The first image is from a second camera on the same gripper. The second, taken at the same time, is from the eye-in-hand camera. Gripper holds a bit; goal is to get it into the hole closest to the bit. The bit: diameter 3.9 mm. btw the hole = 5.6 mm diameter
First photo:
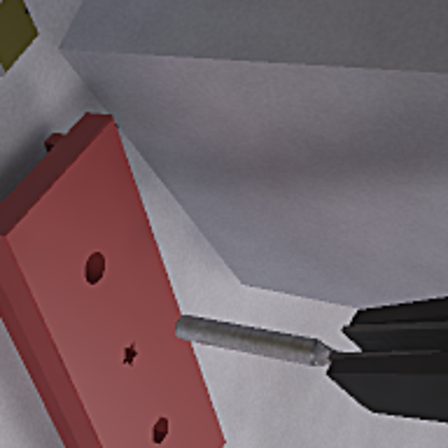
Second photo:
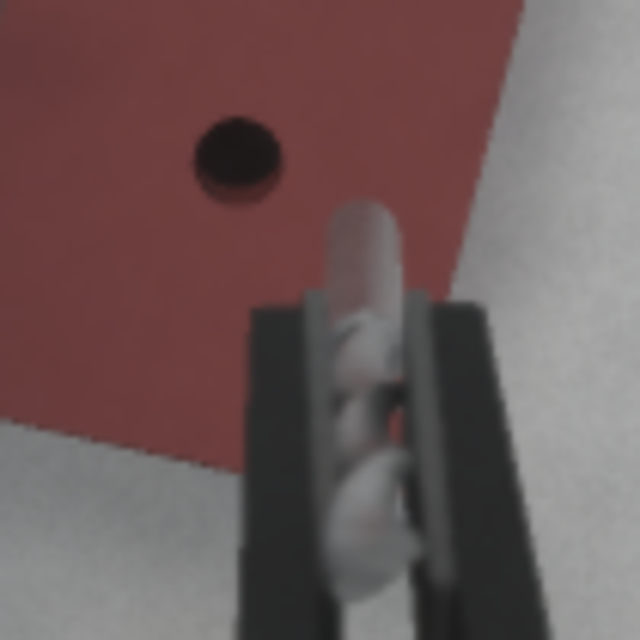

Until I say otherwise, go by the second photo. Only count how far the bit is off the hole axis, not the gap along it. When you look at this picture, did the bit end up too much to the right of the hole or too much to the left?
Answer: right
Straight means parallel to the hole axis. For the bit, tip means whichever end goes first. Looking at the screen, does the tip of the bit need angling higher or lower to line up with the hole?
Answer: Lower
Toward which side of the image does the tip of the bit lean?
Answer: Right
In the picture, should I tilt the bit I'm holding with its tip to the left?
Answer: Yes
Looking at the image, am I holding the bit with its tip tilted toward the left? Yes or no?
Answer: No
